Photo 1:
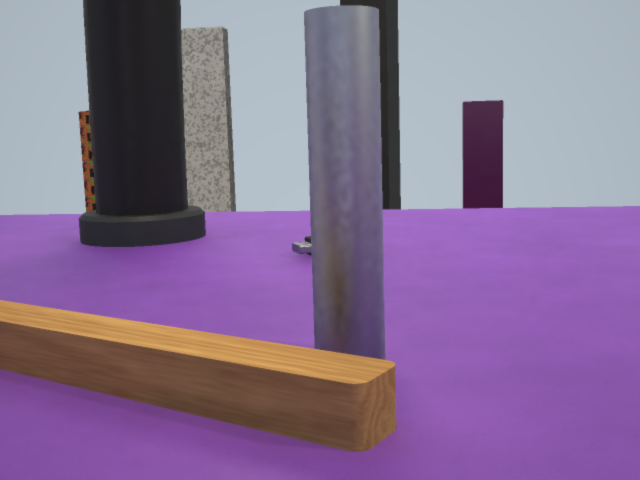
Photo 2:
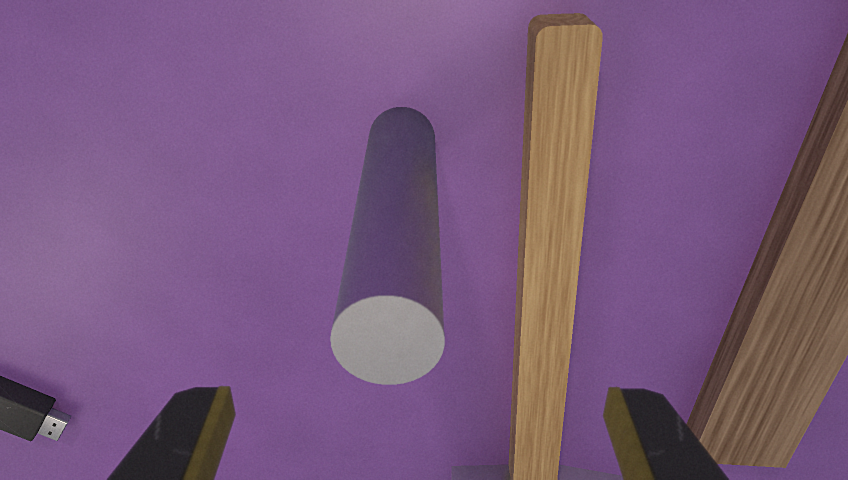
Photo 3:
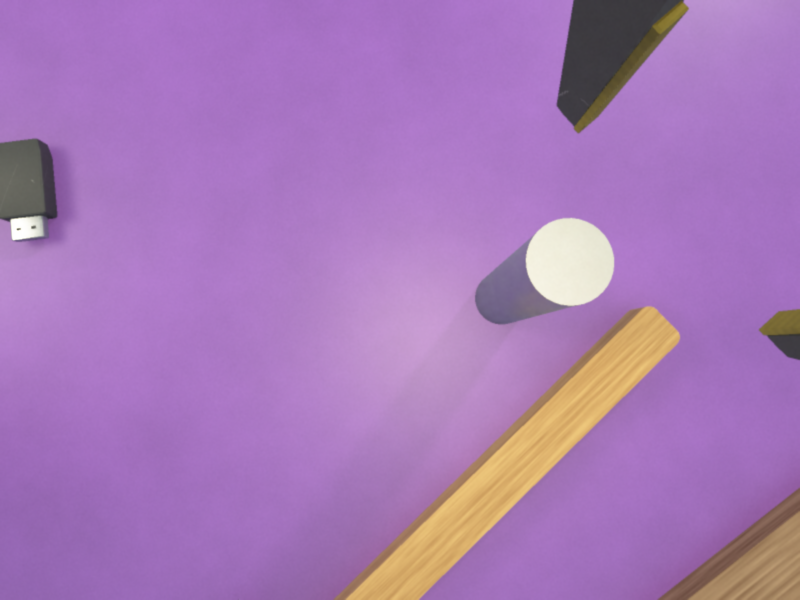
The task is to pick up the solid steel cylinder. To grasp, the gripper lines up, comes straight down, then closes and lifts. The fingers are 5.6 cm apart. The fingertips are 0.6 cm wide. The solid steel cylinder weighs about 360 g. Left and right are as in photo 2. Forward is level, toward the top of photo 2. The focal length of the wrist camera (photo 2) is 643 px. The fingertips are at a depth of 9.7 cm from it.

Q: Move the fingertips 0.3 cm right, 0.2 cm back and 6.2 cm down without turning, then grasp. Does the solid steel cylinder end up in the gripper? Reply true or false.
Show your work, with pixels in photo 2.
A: Open fingertips: (315, 214) and (553, 215)
Their height above the table: 7.9 cm
Way in: clear.
The fingers overlap it by 3.2 cm from their tips.
They only catch its edge, so the first finger pushes it aside.
Answer: false

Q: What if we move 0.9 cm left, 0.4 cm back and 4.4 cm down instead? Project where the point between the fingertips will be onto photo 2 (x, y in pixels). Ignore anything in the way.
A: (377, 264)

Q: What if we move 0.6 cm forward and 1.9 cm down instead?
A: (419, 295)

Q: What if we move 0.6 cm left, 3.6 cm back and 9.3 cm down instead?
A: (400, 266)

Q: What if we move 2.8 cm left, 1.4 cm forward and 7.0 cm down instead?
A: (301, 137)

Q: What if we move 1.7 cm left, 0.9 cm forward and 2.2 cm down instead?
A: (322, 271)
